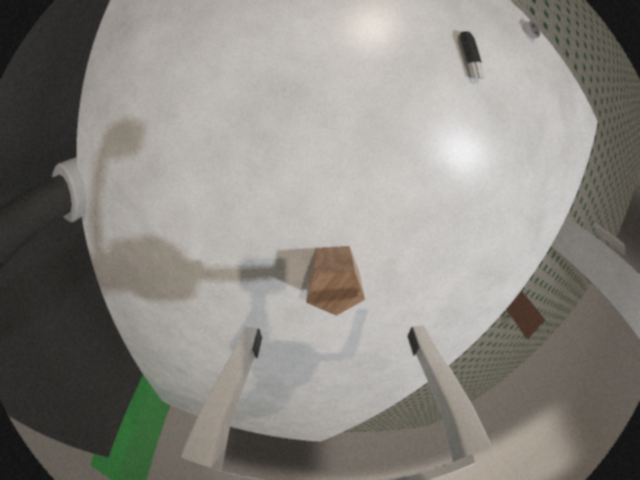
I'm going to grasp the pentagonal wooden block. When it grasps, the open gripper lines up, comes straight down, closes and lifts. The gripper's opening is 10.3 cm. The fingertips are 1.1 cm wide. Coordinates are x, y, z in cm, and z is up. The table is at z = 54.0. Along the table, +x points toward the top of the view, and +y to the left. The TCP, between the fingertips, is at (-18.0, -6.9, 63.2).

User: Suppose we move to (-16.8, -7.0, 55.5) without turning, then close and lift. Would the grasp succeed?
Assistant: Yes

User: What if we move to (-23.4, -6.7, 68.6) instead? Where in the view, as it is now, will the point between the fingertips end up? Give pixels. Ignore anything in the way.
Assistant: (331, 431)

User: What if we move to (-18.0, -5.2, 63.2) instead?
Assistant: (310, 335)

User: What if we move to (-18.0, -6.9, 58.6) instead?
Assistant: (334, 291)

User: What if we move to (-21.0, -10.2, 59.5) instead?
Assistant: (369, 322)
